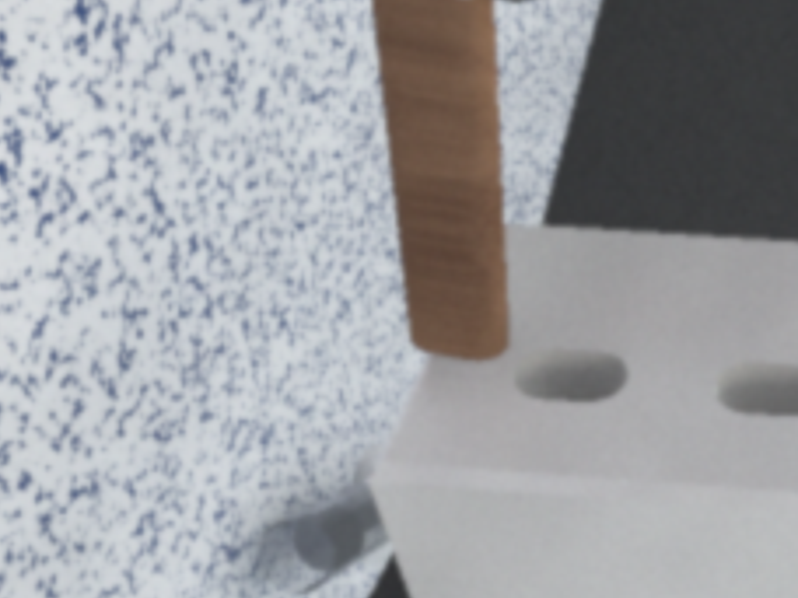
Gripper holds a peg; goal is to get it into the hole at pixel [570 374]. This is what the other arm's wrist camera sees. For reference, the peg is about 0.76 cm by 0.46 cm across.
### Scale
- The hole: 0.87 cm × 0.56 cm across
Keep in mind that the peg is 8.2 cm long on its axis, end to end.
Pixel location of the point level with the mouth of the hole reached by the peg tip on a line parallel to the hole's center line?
[461, 344]
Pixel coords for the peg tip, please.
[459, 338]
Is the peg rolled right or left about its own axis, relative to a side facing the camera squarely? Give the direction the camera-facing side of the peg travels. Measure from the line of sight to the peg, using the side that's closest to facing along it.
left
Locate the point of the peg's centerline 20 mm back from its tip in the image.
[441, 101]
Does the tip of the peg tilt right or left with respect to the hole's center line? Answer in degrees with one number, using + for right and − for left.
-7.5
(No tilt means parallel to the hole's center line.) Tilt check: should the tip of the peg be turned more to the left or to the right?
right
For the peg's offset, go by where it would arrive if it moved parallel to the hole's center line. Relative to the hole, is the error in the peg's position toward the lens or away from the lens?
Away from the lens
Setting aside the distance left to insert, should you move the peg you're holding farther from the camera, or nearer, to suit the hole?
Nearer
